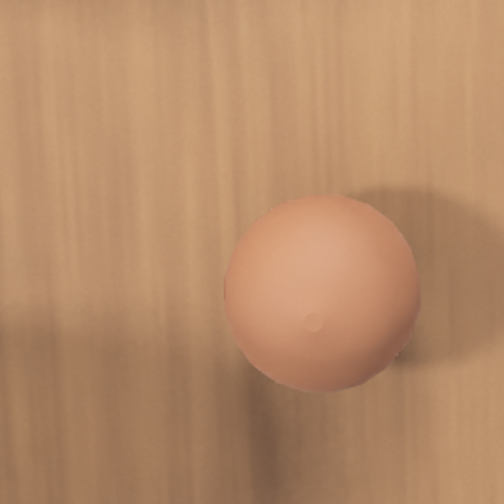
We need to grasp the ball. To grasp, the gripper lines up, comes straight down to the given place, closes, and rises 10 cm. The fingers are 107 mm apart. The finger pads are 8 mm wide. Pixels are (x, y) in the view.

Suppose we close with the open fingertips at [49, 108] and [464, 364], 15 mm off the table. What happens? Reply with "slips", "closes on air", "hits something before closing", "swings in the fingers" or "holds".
holds
